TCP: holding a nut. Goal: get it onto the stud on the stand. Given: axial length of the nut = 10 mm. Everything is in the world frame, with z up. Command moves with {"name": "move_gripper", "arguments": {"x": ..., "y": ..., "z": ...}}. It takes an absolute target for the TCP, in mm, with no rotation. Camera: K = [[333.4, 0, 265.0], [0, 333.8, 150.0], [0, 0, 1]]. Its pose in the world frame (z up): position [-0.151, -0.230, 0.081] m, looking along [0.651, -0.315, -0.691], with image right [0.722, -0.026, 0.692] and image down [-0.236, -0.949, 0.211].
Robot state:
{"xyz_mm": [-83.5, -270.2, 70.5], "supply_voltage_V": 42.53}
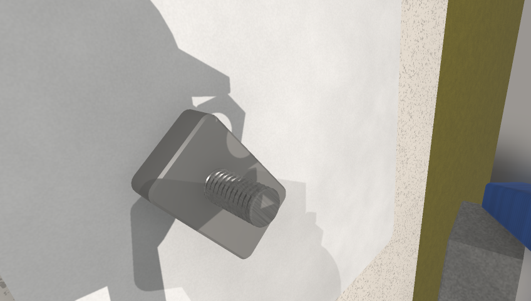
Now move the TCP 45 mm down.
{"name": "move_gripper", "arguments": {"x": -83.5, "y": -270.2, "z": 25.5}}
